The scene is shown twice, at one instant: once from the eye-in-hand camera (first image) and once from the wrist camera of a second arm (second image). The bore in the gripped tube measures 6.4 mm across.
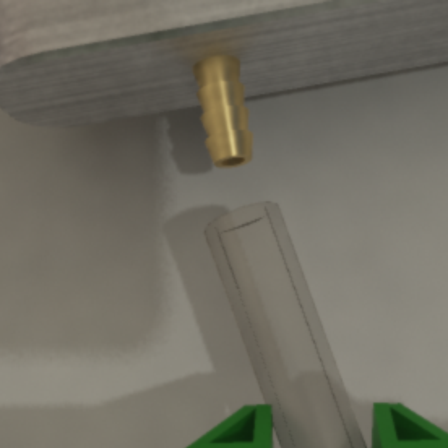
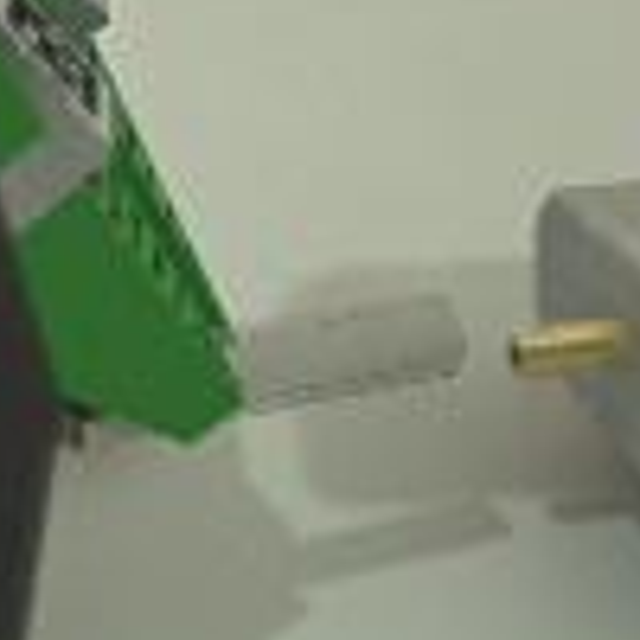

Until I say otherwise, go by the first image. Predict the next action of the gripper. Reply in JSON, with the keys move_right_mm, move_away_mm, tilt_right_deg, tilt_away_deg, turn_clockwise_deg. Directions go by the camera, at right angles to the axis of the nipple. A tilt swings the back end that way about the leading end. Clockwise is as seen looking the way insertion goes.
{"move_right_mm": 0.3, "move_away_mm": 3.8, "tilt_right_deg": -10, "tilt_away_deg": 1, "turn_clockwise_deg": 0}
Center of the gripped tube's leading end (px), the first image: [240, 217]
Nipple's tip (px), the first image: [233, 161]
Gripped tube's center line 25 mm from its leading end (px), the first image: [312, 416]
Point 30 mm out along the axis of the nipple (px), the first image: [276, 402]
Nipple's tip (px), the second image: [514, 356]
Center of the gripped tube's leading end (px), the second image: [443, 331]
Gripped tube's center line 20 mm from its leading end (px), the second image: [270, 365]
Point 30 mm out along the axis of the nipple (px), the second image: [242, 390]
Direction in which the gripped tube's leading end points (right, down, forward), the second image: [0.88, -0.13, 0.46]
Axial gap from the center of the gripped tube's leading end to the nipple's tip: 8.0 mm
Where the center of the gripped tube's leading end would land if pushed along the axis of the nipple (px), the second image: [514, 322]
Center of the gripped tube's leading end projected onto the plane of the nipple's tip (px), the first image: [229, 152]
